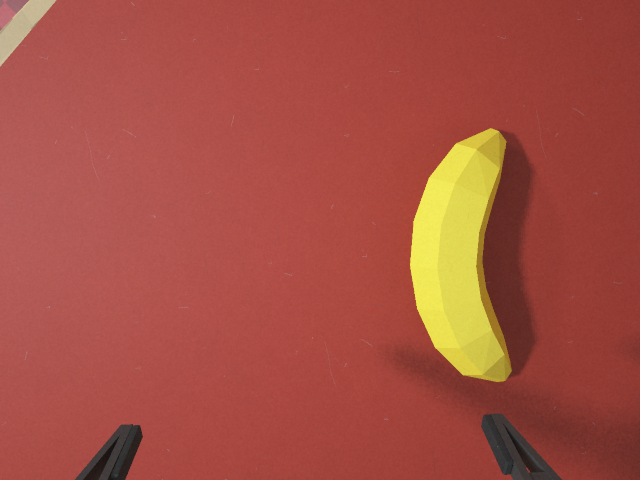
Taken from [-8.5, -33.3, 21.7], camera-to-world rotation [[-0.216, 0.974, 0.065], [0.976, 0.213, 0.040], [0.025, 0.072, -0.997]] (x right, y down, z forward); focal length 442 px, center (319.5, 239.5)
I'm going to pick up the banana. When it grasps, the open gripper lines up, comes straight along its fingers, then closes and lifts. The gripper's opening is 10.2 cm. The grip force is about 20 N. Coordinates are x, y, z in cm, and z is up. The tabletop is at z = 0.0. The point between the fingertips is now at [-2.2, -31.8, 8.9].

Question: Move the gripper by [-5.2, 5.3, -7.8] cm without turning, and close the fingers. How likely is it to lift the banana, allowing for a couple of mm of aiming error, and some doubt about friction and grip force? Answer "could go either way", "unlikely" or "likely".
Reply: likely

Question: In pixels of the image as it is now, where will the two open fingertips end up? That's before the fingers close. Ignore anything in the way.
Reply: [337, 265] and [551, 260]

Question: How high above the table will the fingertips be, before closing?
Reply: 1.1 cm

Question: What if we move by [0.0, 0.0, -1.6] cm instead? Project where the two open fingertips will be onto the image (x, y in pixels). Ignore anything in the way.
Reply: [160, 406] and [463, 397]

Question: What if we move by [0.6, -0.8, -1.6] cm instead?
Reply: [133, 420] and [437, 411]

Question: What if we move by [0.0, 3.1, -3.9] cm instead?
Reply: [260, 395] and [519, 388]
